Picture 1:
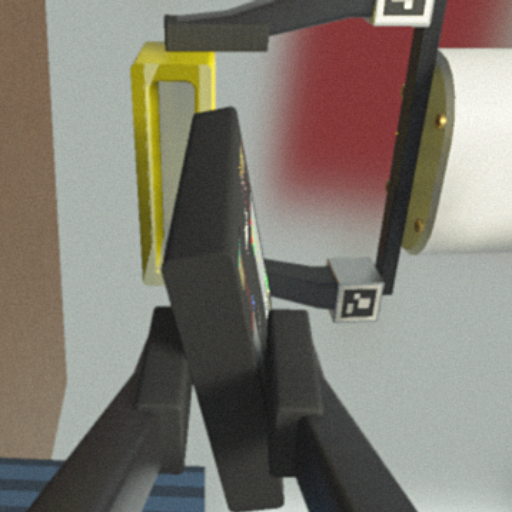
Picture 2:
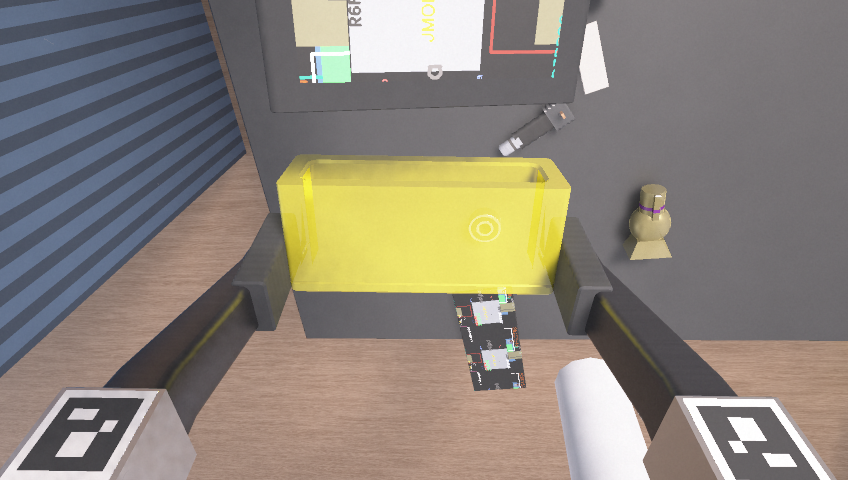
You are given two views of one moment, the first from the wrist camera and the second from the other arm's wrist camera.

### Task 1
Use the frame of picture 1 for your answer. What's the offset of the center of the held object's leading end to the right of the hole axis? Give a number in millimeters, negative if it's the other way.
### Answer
18.1
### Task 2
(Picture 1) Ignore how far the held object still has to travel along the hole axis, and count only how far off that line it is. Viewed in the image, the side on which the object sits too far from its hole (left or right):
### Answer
Right
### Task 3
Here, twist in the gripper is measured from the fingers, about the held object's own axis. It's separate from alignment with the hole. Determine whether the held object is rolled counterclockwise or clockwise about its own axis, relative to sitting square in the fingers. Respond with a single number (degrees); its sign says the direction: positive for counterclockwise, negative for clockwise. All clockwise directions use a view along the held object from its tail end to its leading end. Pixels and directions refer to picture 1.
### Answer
12
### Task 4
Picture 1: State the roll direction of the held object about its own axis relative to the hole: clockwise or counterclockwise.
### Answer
Counterclockwise
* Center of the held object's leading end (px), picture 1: [234, 216]
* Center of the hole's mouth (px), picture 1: [174, 186]
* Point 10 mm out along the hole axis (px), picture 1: [171, 199]
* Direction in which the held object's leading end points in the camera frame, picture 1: [0.02, -0.57, 0.82]
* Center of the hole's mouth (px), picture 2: [423, 170]
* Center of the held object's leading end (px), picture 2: [426, 101]
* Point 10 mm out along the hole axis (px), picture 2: [424, 131]
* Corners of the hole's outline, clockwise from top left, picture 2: [311, 160], [536, 163], [547, 181], [299, 177]
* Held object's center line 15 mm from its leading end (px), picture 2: [427, 16]
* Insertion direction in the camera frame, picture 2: [-0.01, 0.88, 0.48]
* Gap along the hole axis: 20.9 mm
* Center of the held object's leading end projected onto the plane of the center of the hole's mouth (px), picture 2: [424, 199]
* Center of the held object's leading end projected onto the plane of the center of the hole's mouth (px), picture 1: [235, 186]
